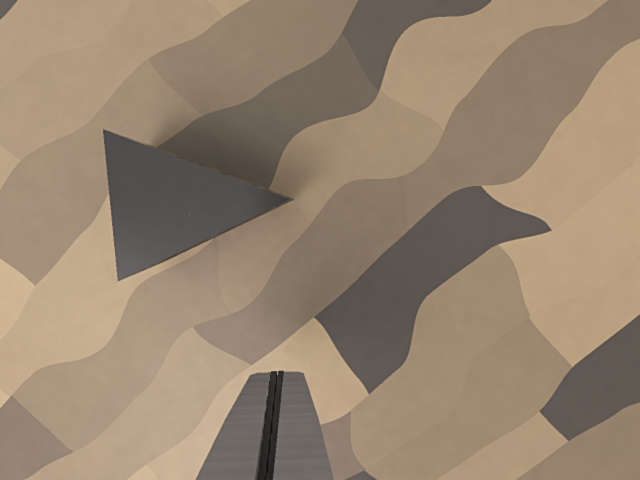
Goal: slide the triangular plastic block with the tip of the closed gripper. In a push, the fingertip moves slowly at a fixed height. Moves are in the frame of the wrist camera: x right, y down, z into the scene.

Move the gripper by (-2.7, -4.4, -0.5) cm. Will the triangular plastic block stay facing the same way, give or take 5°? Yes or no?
No

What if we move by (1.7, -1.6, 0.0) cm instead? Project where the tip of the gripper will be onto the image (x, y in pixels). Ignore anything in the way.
(343, 318)

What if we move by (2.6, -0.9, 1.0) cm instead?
(375, 336)
